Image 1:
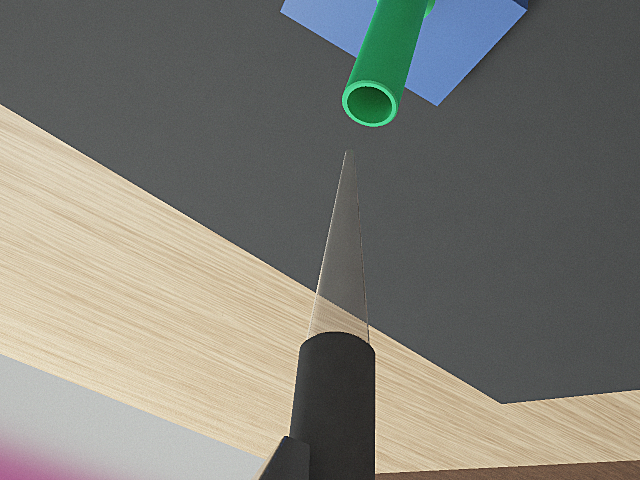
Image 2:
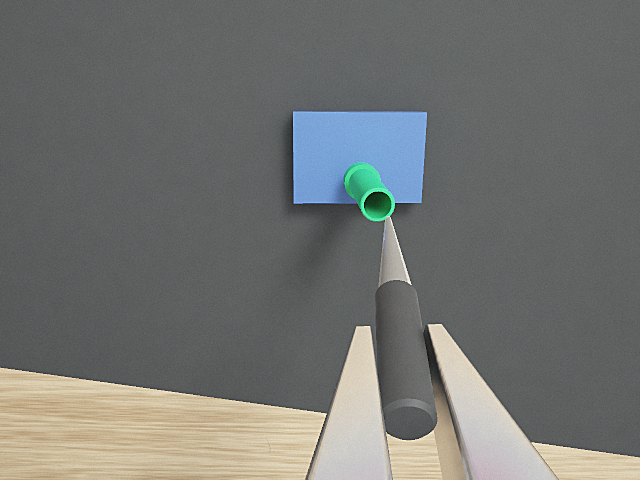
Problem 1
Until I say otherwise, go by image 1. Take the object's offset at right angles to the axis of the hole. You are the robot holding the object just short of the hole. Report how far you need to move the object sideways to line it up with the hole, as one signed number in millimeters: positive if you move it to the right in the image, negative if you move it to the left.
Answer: +0.8 mm

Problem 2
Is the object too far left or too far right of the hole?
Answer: left

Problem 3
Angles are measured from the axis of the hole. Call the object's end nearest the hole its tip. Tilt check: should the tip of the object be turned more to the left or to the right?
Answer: right

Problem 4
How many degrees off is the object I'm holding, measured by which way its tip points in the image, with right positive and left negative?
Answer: -9°

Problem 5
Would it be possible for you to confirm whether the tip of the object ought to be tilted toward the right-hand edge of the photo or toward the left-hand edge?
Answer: It ought to be tilted toward the right-hand edge.

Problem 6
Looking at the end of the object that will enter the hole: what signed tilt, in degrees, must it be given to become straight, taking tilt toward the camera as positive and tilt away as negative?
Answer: 10°

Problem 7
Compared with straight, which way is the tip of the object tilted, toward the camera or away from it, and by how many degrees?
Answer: Away from the camera, 10°

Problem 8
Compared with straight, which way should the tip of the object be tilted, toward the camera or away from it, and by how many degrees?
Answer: Toward the camera, 10°

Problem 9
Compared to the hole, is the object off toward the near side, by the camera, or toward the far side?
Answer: Toward the near side, 1.1 mm.
